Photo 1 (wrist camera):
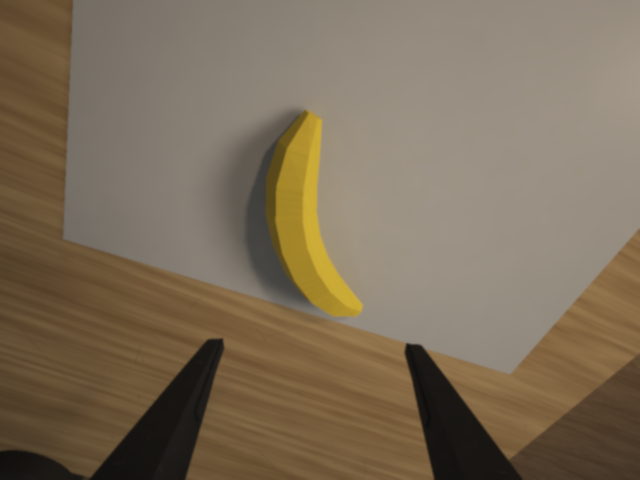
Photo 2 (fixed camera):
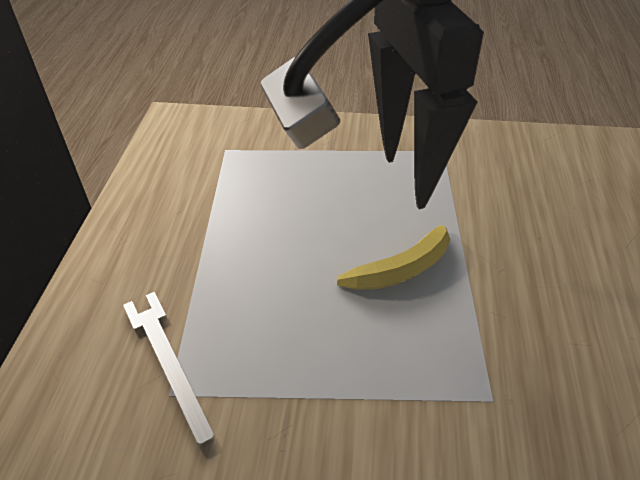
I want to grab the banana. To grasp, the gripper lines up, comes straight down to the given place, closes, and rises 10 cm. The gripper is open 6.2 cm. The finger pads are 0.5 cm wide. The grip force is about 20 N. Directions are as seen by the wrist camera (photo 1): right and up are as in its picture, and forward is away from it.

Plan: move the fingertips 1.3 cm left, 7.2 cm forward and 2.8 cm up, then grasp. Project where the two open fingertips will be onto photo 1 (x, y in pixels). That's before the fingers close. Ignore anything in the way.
[236, 252] and [348, 255]

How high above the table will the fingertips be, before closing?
3.1 cm

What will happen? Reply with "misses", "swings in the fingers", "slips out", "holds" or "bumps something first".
misses

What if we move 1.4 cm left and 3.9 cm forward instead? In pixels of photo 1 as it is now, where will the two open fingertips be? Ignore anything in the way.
[217, 317] and [353, 320]

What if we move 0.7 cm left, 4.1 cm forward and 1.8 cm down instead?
[234, 355] and [368, 359]
